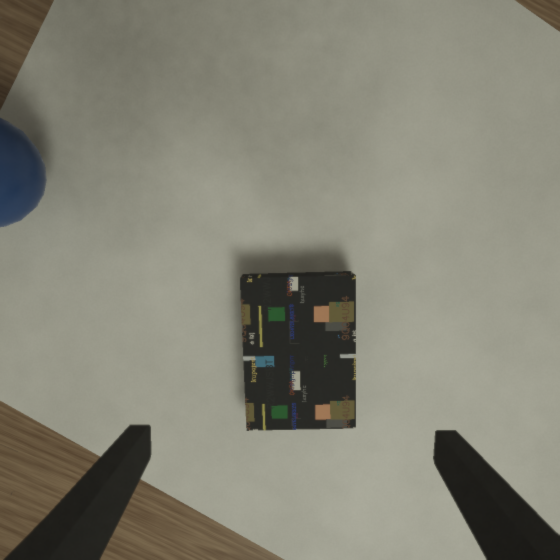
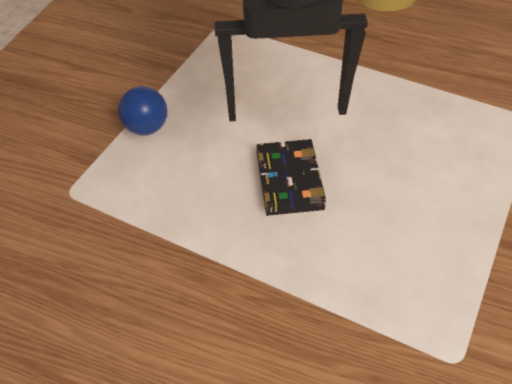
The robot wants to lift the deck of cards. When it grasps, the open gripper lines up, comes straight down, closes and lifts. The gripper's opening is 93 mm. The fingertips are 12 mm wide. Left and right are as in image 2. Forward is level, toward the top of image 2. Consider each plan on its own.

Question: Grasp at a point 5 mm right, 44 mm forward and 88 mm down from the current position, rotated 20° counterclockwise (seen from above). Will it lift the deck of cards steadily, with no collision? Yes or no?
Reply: No

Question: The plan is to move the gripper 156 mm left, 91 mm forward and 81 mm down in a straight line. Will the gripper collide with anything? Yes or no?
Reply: Yes

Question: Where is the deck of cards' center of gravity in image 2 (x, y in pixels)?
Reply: [289, 176]

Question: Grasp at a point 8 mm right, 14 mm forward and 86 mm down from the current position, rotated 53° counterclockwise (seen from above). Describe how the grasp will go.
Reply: A finger hits the deck of cards on the way in.

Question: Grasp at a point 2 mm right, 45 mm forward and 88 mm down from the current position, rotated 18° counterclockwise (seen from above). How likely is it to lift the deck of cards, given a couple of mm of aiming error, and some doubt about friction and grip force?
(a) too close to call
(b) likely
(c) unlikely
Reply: c

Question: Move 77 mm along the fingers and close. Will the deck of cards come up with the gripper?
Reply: No.

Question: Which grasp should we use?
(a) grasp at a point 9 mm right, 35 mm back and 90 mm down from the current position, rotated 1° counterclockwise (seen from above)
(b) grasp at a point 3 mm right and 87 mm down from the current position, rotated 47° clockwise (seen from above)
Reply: (a)

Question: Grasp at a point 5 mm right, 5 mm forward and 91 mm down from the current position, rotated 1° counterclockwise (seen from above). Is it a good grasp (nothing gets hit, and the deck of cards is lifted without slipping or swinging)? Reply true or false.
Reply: true
